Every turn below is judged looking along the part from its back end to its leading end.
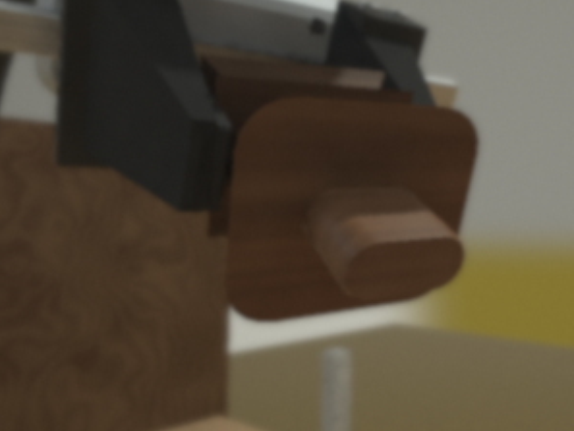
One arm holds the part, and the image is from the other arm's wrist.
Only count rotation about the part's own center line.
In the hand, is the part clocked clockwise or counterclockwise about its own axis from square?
clockwise
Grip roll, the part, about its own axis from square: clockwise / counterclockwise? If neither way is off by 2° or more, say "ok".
clockwise
